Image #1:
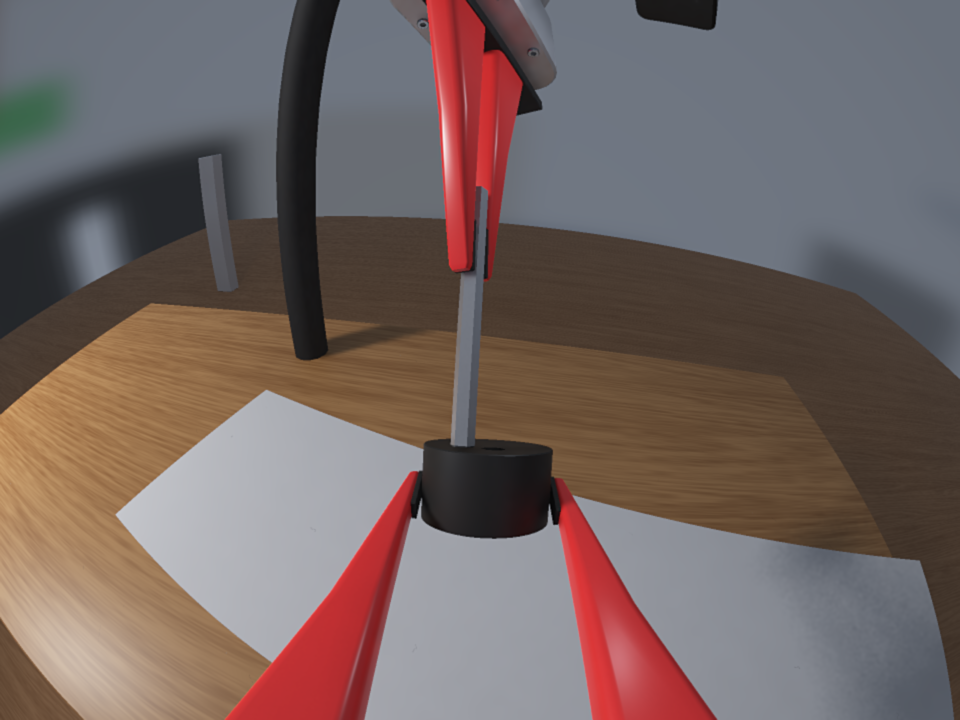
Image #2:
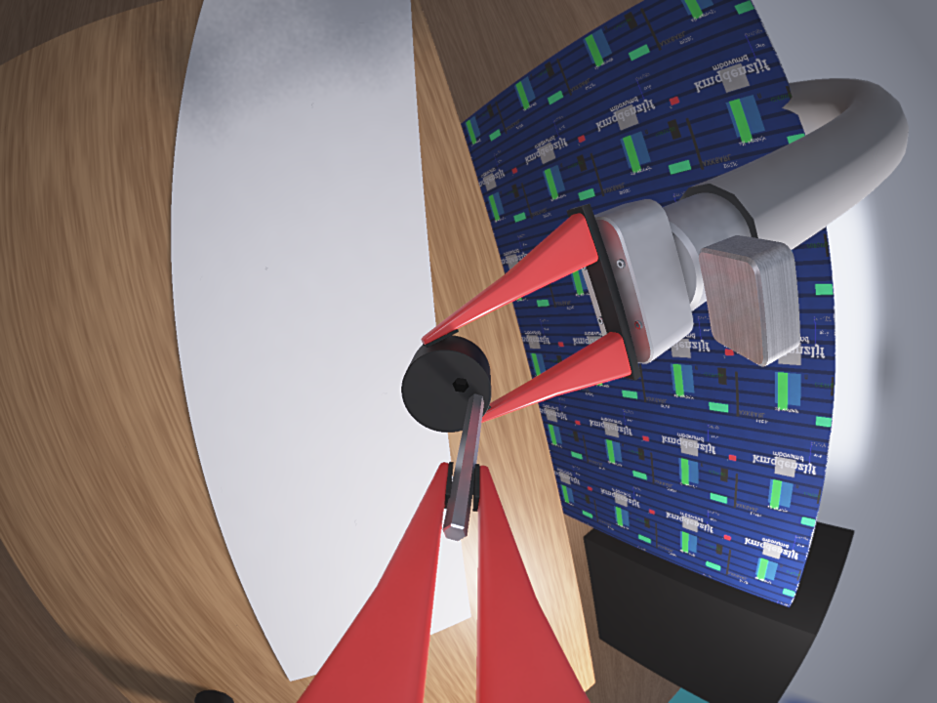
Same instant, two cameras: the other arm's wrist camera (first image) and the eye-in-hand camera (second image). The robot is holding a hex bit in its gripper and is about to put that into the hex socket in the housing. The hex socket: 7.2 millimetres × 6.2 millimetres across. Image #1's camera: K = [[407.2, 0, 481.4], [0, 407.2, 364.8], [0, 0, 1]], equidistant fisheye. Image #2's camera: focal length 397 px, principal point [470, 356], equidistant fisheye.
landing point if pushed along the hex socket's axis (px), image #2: [476, 399]
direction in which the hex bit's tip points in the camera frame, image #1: [-0.05, 0.99, -0.14]
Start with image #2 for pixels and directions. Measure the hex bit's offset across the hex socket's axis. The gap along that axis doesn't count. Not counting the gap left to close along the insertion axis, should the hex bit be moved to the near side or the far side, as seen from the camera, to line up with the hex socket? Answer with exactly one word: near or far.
near
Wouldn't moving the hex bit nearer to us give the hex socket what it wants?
Yes
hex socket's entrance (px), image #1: [493, 448]
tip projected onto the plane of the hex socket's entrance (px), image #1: [462, 449]
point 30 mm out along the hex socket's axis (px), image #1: [498, 342]
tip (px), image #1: [462, 446]
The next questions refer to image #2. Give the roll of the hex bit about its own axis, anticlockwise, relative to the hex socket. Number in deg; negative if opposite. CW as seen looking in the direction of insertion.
-8
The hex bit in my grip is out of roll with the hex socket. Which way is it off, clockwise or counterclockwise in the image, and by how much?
Clockwise, by 8°.
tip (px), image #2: [476, 400]
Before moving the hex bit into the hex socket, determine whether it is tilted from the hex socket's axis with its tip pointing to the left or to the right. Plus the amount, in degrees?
right, 3°
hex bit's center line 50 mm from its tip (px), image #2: [465, 471]
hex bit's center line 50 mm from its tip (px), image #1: [472, 270]
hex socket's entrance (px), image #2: [460, 385]
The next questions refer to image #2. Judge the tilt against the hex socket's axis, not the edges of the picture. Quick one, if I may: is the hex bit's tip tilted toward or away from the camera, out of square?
Toward
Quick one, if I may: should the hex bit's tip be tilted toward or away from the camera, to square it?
Away
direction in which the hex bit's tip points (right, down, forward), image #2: [0.08, -0.34, 0.94]
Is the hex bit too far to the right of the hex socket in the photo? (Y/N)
Y
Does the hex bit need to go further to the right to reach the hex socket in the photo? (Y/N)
N
